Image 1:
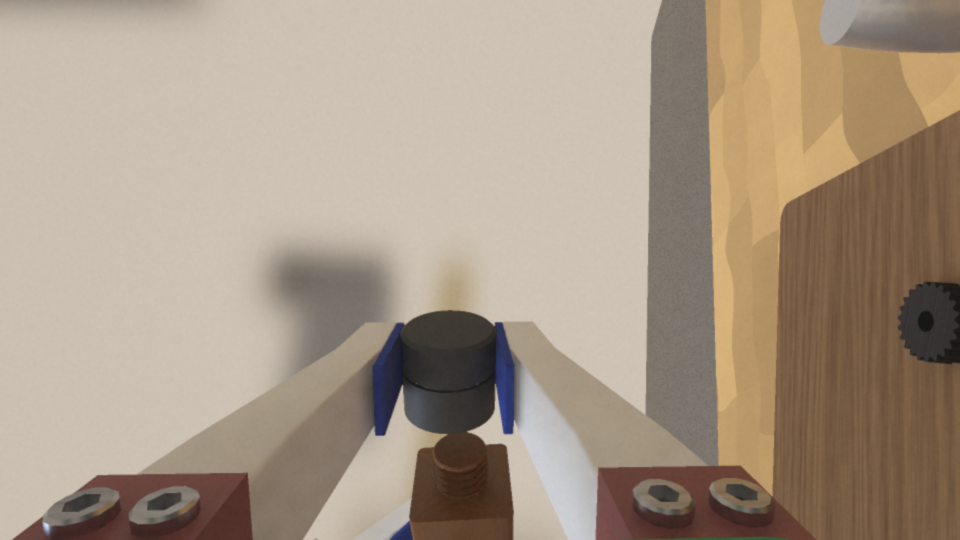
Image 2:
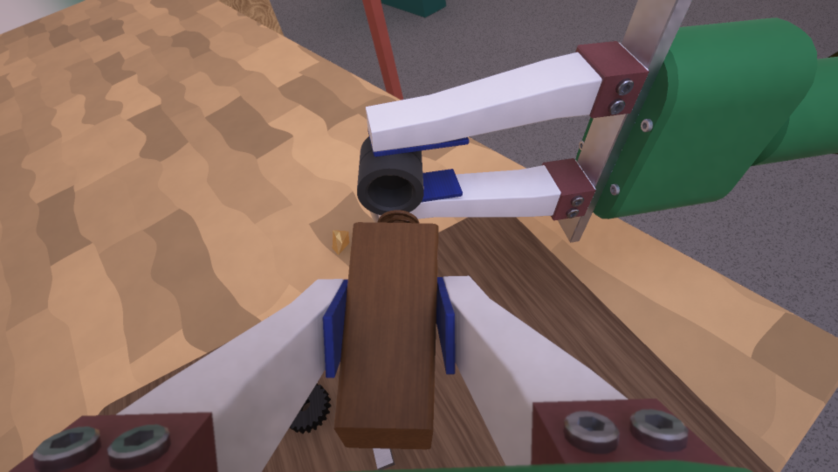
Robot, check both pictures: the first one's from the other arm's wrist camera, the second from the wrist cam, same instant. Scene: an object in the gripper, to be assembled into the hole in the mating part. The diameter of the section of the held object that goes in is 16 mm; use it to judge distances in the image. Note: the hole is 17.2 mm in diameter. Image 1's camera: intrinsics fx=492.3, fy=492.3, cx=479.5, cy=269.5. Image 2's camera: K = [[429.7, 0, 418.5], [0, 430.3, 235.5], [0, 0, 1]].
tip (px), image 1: (459, 448)
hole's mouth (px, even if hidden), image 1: (449, 405)
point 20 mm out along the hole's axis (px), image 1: (450, 463)
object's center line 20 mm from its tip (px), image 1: (463, 502)
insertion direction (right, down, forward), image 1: [0.00, -0.95, -0.32]
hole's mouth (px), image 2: (390, 193)
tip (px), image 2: (398, 222)
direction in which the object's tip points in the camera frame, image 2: [0.02, -0.80, 0.60]
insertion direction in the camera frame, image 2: [-0.03, -0.77, 0.64]
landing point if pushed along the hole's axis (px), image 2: (398, 198)
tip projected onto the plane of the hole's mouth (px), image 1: (459, 411)
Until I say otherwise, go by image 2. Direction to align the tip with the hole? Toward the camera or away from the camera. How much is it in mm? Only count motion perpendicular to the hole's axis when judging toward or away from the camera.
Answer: toward, 3 mm
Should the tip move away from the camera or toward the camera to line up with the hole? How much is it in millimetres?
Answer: toward, 3 mm
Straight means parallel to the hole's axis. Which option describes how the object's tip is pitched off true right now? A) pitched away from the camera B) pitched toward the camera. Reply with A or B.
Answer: B
